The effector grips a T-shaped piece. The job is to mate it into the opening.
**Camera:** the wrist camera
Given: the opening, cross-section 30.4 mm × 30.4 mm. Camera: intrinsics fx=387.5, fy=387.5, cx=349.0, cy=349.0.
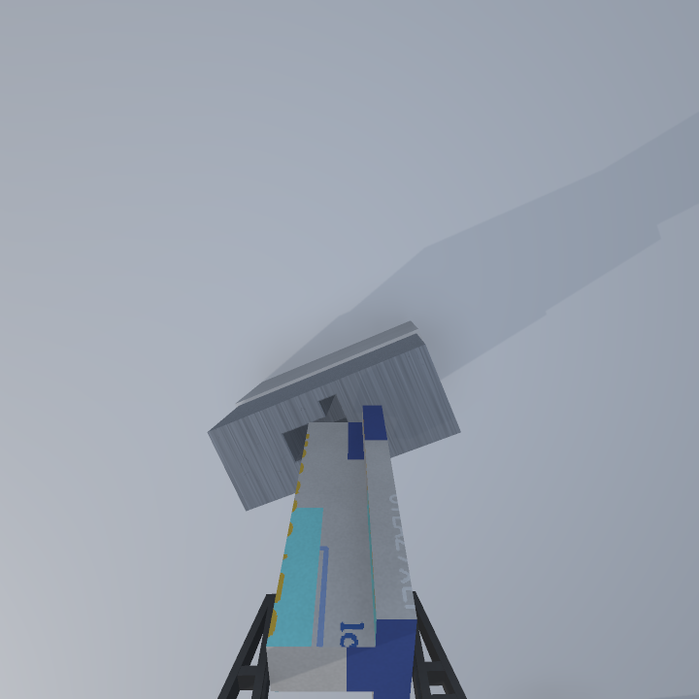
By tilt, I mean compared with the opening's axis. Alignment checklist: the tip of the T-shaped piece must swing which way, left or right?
right

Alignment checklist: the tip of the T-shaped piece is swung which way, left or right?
left

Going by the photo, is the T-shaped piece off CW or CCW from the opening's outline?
It's off 24° CW.

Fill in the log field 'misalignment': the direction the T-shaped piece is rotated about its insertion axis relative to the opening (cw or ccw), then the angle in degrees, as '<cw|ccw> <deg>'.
cw 24

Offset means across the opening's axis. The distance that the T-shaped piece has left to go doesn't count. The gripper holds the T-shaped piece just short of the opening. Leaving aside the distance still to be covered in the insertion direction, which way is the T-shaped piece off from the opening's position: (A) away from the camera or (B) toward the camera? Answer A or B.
B

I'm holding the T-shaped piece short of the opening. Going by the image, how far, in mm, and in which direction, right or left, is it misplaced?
11 mm, right

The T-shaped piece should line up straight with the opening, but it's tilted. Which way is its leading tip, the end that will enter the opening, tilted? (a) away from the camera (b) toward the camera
b

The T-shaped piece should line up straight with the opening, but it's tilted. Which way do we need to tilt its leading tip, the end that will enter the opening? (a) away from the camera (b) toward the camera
a
